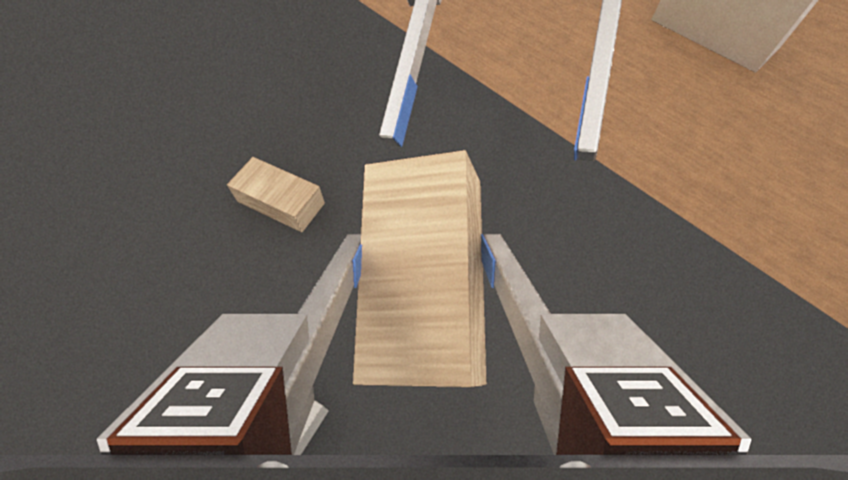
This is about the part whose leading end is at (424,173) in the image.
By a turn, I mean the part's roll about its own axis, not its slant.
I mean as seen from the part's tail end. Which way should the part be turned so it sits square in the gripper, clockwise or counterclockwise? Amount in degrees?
clockwise, 17.8 degrees
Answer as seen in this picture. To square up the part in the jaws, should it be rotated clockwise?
yes
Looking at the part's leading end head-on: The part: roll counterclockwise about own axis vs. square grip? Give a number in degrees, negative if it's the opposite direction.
-17.8
